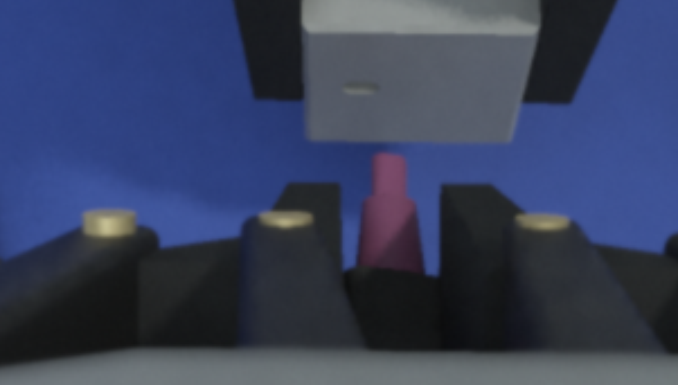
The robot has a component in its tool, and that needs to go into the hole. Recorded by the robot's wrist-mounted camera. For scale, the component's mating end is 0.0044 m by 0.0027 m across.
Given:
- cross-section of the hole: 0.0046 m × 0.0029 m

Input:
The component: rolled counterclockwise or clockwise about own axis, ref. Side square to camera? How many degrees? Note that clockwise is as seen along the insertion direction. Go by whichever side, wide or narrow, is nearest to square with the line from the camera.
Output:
Hard to tell from this view: somewhere between 27.0 deg clockwise and 3.0 deg counterclockwise. A closer look or another angle would help.
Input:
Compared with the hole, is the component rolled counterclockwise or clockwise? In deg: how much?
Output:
Unclear from this view: probably between 34.0 deg clockwise and 4.0 deg clockwise. I'd look again from closer, or from another side.
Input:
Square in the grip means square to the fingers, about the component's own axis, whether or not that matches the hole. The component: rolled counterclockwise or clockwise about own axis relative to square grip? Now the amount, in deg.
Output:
Can't tell exactly from this view: somewhere between 26.0 deg clockwise and 4.0 deg counterclockwise. I'd look again from closer, or from another side.
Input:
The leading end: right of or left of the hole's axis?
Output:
Right
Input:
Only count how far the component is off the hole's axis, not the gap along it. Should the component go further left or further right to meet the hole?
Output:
left
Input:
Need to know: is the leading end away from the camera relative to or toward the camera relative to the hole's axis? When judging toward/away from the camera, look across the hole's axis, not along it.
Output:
Away
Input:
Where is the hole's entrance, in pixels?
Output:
[360, 87]
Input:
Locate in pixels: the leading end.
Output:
[388, 159]
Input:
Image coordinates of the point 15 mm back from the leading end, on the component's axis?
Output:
[390, 273]
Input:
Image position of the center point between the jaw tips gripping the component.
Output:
[389, 261]
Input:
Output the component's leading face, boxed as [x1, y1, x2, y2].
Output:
[371, 153, 405, 164]
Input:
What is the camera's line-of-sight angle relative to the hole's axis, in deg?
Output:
60.3
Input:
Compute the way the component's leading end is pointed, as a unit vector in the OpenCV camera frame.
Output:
[0.02, -0.87, 0.49]
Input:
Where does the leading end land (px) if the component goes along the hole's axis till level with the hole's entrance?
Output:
[388, 102]
